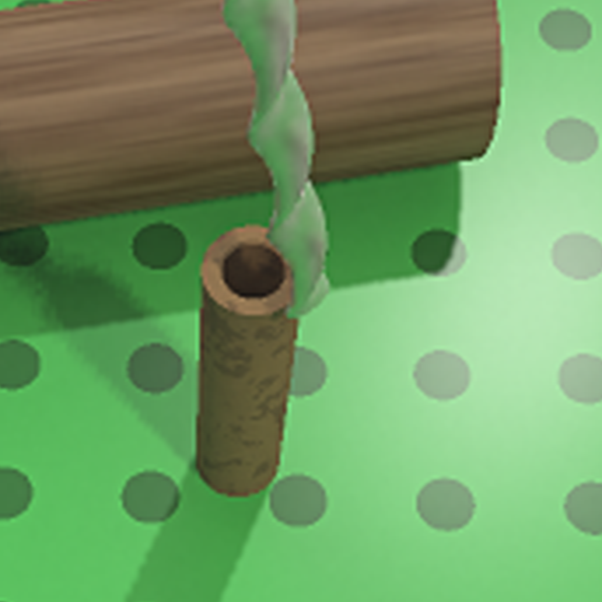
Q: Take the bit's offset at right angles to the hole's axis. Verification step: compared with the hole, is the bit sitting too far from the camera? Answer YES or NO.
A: NO
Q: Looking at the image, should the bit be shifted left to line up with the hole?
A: Yes
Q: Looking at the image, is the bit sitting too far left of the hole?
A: No
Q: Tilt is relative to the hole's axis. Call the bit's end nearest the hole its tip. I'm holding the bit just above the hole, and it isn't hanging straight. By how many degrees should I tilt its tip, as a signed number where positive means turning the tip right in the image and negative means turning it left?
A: -10°
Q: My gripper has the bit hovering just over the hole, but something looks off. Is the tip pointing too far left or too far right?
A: Too far right.
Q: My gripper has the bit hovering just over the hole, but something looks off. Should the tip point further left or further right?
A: Further left.
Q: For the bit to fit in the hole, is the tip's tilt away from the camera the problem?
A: Yes
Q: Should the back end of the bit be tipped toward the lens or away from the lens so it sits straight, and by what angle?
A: Away from the lens, 3°
